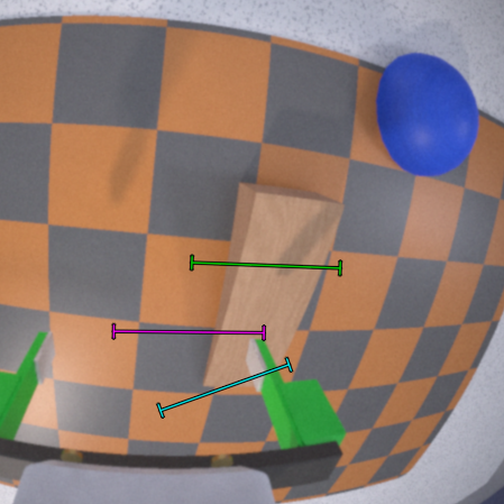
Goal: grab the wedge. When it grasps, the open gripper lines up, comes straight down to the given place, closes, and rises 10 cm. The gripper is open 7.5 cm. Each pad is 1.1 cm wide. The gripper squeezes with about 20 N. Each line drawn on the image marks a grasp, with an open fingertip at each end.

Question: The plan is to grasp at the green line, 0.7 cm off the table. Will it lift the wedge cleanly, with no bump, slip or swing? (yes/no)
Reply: yes
